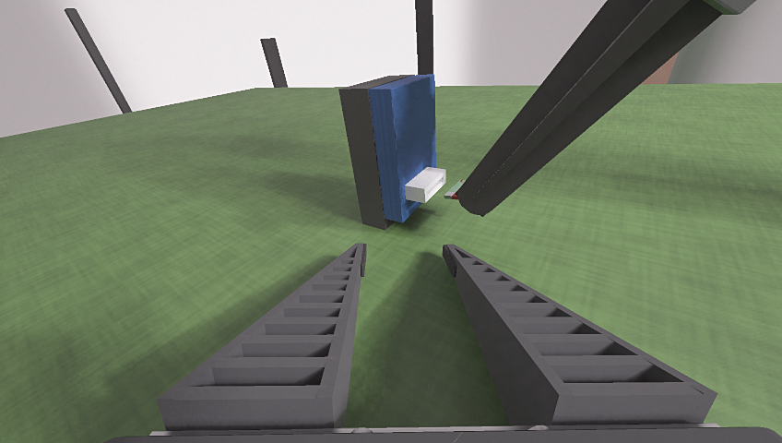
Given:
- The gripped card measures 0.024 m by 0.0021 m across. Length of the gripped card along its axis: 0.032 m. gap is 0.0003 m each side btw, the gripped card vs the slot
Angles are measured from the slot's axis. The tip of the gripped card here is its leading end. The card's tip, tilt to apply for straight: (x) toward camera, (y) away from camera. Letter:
x

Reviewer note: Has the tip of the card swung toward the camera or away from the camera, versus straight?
The tip has swung 5° away from the camera.

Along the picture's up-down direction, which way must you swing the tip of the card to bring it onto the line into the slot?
Upward

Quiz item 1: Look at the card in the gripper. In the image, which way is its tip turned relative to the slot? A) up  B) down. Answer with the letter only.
B
